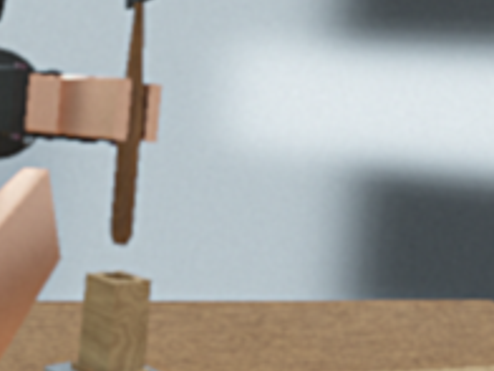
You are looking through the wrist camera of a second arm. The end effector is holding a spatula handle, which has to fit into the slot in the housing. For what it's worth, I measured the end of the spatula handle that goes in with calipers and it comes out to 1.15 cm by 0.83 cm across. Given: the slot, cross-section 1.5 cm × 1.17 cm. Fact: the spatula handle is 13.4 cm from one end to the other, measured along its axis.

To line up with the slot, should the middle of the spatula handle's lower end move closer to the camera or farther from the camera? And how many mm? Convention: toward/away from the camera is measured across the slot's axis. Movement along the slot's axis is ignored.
Can't tell exactly from this view: probably between 5.0 mm closer and 17.0 mm farther. I'd look again from closer, or from another side.
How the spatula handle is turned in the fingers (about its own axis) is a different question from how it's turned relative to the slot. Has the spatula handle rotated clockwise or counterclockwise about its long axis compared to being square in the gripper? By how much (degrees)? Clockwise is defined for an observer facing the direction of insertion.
Hard to tell from this view: somewhere between 34.0° clockwise and 6.0° counterclockwise. A closer look or another angle would help.
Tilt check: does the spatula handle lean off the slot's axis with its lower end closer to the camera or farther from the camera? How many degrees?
0.6° closer
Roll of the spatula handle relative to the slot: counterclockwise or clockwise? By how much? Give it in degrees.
Unclear from this view: probably between 50.0° clockwise and 10.0° clockwise. A closer look or another angle would help.
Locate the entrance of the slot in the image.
[118, 276]
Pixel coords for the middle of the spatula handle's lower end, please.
[120, 244]
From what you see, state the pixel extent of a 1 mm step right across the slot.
2.6
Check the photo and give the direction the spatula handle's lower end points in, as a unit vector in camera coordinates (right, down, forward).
[-0.08, 1.00, 0.02]
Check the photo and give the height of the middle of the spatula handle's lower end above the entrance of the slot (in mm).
12.9
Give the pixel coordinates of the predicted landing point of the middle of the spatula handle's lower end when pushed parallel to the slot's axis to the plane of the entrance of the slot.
[117, 277]
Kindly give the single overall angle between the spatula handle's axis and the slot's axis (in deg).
0.7
